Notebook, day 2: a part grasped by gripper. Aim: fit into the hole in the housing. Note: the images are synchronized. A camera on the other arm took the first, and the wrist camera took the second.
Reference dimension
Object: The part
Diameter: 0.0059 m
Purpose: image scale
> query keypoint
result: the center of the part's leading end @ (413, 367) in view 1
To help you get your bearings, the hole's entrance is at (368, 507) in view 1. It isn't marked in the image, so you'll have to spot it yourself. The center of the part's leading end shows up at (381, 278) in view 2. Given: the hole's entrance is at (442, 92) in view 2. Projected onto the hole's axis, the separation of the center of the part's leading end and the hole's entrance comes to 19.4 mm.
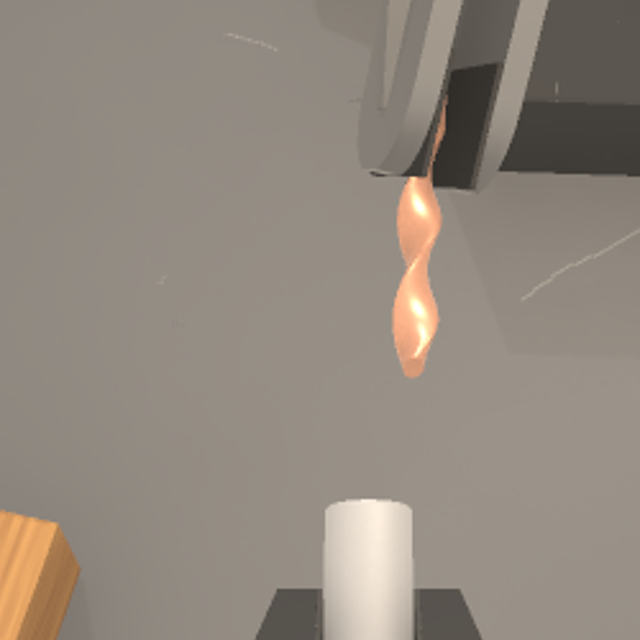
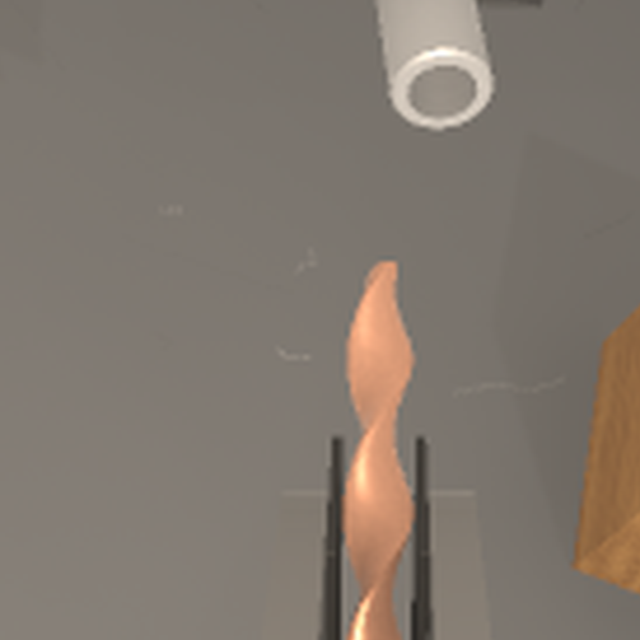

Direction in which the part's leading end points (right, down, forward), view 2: [-0.01, -0.79, 0.62]
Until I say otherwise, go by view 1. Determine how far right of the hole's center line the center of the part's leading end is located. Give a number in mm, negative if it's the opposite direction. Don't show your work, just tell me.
+5.5
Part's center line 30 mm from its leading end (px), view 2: (377, 584)
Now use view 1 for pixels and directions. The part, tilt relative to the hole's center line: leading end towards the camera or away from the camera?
Towards
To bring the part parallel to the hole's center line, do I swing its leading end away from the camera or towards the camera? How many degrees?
Away, 10°
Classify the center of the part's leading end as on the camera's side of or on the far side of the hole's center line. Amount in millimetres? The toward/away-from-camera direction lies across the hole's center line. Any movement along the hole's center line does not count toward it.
Far side, 7.9 mm
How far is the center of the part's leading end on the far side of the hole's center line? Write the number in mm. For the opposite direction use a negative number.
+7.9
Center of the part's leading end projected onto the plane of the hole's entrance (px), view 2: (362, 137)
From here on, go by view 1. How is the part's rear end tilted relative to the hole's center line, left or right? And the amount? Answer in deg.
Right, 3°
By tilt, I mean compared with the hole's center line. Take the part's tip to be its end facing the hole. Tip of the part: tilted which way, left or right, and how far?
3° to the left
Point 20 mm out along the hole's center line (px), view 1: (368, 344)
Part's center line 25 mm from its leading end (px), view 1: (420, 199)
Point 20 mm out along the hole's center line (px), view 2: (470, 235)
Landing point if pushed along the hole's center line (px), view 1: (414, 520)
